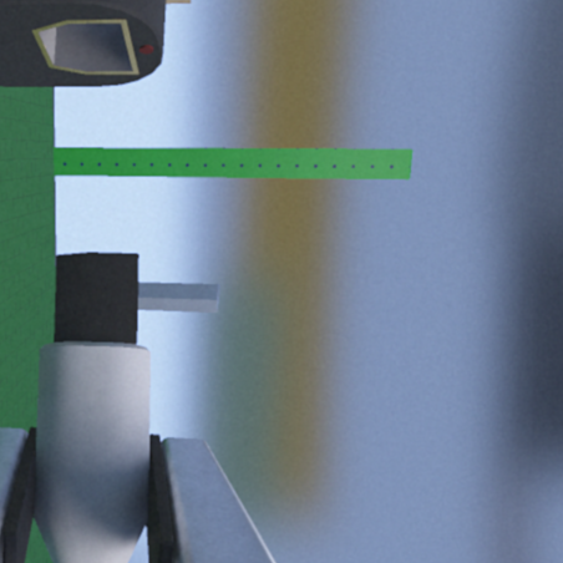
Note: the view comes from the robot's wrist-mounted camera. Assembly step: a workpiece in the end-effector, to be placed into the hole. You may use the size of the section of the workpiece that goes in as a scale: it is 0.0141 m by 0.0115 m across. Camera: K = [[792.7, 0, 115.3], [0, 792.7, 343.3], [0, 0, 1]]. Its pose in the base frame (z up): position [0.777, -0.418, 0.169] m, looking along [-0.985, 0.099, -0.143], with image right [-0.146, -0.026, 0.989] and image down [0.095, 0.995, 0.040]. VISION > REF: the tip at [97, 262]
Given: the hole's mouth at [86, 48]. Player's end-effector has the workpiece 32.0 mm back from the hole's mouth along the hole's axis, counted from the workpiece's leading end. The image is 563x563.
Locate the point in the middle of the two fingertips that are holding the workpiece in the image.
[93, 464]
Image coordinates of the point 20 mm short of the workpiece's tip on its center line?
[94, 399]
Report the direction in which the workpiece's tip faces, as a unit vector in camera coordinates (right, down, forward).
[0.02, -0.99, 0.12]
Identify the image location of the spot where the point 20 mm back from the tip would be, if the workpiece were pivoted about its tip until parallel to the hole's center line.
[88, 399]
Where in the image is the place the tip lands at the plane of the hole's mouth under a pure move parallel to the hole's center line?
[109, 54]
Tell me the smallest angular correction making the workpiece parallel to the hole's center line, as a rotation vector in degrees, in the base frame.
[-2, 0, 0]
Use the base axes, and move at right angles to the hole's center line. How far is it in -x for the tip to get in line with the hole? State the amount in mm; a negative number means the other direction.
-1.9
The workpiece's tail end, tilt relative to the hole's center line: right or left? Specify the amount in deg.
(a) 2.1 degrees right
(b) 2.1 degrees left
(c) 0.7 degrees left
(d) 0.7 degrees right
a
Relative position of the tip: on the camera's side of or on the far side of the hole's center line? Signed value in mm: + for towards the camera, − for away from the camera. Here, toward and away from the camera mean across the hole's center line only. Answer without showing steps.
-1.3
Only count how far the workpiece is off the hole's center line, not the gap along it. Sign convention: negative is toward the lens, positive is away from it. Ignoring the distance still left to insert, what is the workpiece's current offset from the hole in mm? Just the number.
1.3
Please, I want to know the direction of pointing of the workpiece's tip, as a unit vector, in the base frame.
[-0.22, -0.98, -0.04]
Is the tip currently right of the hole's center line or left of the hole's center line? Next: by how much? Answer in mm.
3.5 mm right
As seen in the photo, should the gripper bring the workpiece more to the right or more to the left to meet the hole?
It should bring it more to the left.
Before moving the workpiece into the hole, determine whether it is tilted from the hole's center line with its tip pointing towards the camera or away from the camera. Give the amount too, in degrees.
0.6 degrees away
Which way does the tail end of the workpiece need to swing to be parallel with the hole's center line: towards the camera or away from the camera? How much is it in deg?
0.6 degrees away
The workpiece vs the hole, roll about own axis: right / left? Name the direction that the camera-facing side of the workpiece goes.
Right
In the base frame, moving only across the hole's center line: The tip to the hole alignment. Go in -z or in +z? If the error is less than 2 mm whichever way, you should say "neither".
-z
